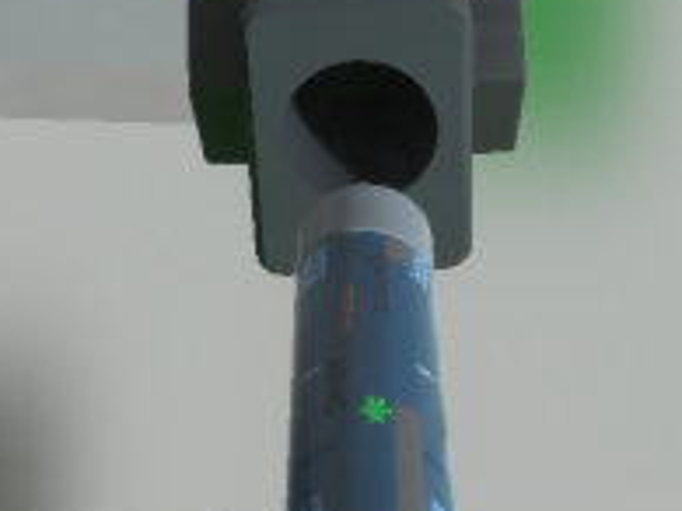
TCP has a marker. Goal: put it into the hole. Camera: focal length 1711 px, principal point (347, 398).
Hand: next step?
It's lined up and straight, so push it straight in.
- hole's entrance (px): (359, 133)
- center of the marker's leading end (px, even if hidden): (364, 240)
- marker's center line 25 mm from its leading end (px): (366, 354)
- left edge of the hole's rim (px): (281, 137)
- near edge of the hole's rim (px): (356, 60)
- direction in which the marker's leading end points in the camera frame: [0.00, -0.57, 0.82]
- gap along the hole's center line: 28.7 mm
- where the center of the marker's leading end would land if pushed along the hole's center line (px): (359, 133)
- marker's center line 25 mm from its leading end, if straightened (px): (369, 354)
